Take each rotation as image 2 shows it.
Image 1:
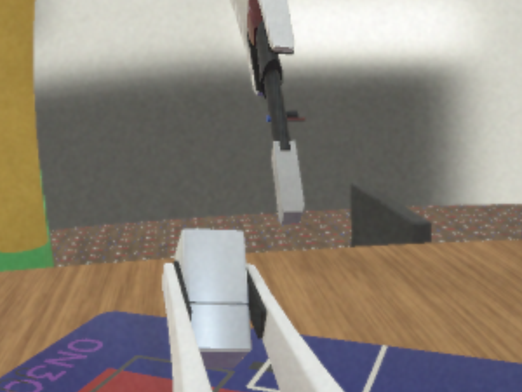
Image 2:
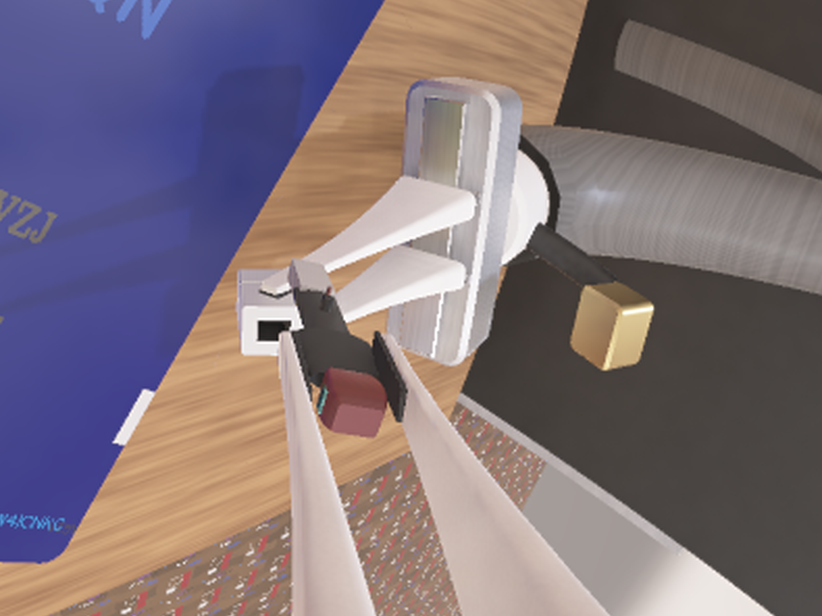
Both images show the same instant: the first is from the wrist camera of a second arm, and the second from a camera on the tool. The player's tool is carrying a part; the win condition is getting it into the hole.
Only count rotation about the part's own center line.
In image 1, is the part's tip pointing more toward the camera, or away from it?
Toward
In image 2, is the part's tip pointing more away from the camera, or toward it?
Away
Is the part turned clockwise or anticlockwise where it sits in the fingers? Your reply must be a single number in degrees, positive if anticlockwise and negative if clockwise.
-10
